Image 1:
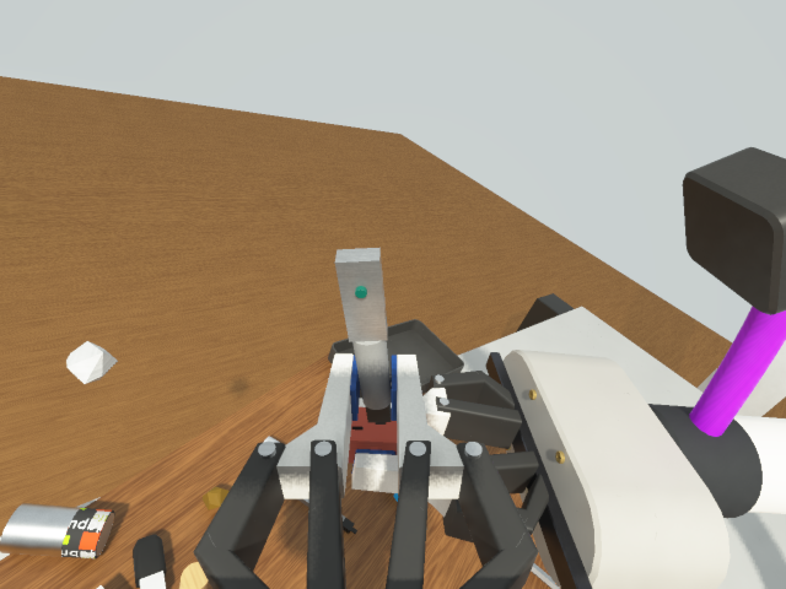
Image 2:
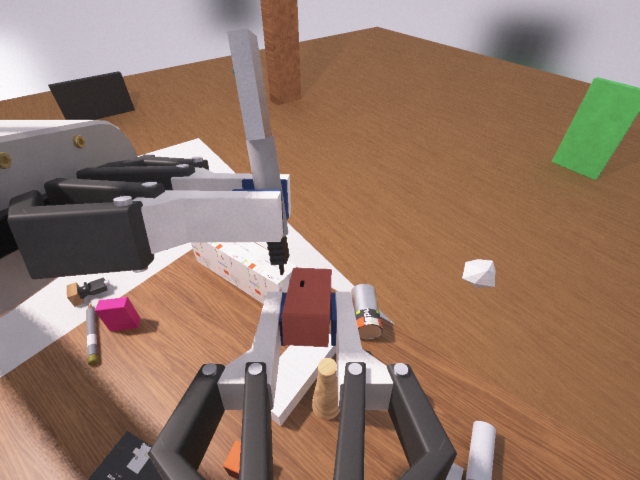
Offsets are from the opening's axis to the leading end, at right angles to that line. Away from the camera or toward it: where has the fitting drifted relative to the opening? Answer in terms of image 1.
Toward it
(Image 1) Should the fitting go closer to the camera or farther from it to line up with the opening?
Farther
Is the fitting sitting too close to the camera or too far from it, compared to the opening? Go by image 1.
Too close
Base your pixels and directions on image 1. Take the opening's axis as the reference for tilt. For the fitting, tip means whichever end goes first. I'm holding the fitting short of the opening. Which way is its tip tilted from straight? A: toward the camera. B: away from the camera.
B
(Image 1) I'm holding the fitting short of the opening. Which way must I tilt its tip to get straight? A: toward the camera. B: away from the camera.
A
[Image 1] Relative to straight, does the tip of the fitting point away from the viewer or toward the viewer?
away
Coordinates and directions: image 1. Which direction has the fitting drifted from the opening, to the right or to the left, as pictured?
It has drifted to the right.
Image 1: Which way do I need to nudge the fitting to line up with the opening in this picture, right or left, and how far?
Left, 9.3 mm
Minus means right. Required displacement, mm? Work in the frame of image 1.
9.3 mm
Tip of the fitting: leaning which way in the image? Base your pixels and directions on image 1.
Right
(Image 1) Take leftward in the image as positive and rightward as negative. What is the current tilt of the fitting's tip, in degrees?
-8°
